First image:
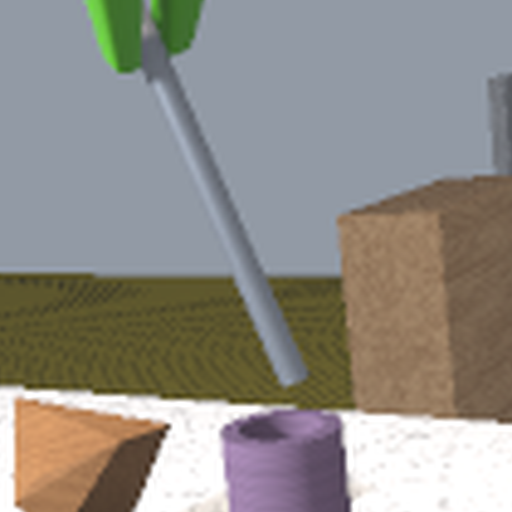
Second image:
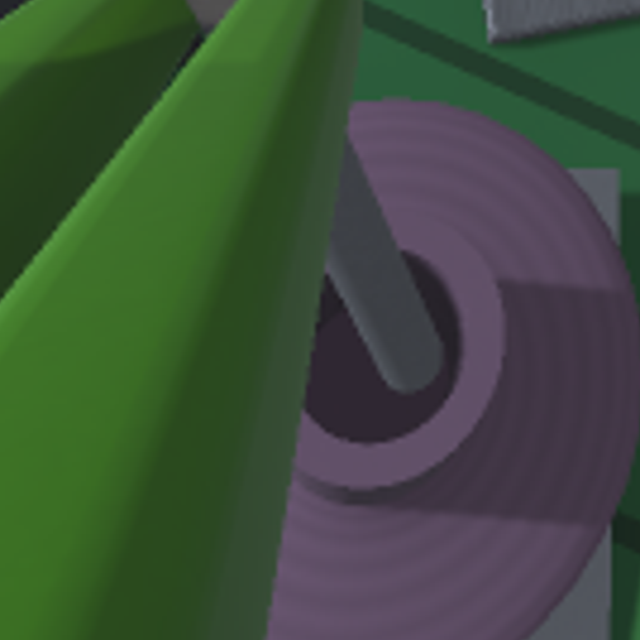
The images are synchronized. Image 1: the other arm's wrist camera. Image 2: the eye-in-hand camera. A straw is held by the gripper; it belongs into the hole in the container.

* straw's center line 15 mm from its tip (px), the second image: (371, 275)
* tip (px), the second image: (412, 359)
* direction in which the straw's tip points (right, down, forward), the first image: [0.40, 0.91, 0.06]
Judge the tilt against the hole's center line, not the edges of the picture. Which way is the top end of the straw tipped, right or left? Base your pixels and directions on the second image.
It's tipped left.
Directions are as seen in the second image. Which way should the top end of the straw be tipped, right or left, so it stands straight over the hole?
It should be tipped right.
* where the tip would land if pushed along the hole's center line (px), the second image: (409, 368)
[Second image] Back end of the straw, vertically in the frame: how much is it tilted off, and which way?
13°, up
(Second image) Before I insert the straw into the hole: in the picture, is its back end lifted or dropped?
Lifted
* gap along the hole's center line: 6.7 mm
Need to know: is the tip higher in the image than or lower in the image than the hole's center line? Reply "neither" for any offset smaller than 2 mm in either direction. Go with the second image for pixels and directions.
neither
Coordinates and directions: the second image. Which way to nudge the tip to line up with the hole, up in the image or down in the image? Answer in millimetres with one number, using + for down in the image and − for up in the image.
-1.5
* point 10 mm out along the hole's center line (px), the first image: (273, 359)
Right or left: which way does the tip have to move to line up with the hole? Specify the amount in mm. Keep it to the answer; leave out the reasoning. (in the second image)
2.3 mm left
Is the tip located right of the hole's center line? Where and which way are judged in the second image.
yes
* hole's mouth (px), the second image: (379, 344)
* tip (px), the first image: (295, 380)
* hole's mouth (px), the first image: (281, 426)
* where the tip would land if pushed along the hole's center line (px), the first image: (299, 425)
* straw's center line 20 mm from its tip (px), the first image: (238, 252)
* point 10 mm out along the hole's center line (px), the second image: (382, 328)
